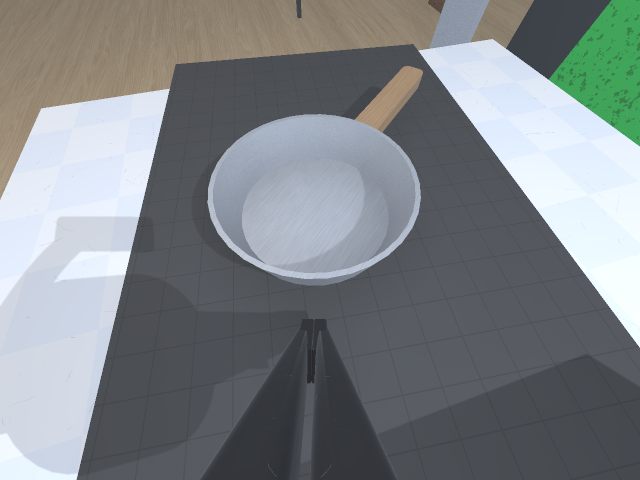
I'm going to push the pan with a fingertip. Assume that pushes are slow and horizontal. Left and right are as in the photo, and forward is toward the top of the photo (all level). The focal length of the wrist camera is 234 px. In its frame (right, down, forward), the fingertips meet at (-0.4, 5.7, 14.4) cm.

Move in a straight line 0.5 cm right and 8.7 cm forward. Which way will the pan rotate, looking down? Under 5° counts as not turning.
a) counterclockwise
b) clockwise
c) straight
c
